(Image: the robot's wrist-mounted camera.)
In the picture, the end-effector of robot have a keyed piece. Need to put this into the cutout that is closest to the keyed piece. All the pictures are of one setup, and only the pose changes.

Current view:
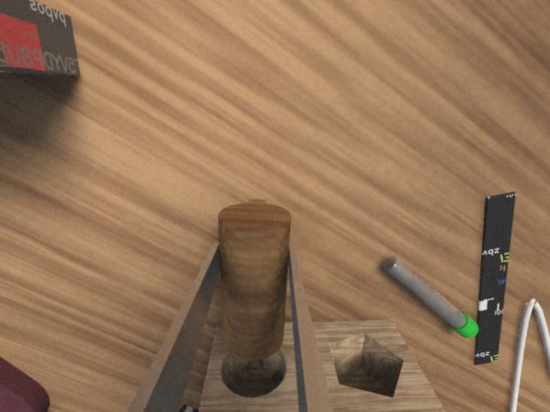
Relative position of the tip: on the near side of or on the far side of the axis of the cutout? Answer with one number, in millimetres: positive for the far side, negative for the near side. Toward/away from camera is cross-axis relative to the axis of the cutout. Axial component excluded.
8
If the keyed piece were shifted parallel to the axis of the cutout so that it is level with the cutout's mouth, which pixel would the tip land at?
(253, 352)

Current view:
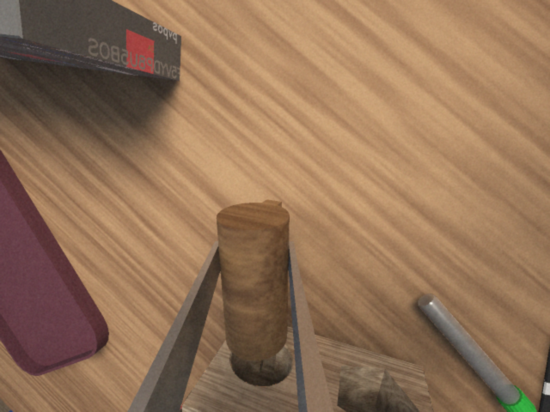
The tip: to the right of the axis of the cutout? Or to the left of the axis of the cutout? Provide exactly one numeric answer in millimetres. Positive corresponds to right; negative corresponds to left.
-4
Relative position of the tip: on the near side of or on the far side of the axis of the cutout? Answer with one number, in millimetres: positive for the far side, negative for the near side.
1
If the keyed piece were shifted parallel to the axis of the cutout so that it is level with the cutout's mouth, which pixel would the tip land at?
(254, 355)

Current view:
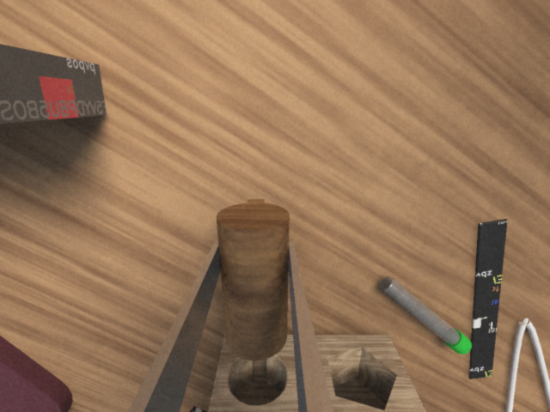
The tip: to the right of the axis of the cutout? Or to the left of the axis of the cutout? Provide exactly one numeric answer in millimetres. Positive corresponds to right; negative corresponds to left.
0
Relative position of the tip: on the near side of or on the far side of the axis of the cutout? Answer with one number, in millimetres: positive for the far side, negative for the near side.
0
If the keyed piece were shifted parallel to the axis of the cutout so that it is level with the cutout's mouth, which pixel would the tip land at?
(257, 375)

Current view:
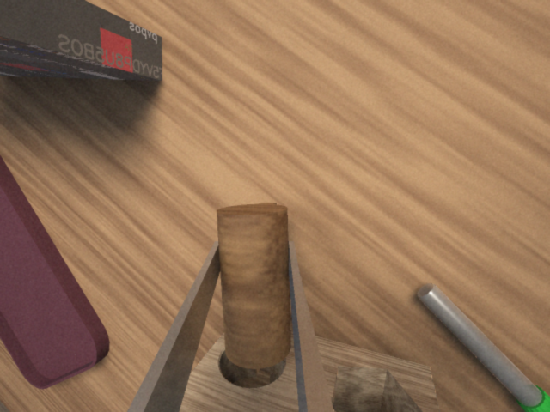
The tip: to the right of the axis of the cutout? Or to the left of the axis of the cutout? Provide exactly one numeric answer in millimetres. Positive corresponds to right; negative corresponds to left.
3
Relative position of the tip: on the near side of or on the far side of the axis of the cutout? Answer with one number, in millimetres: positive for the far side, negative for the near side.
-2
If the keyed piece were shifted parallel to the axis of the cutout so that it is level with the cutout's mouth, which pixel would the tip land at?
(257, 361)
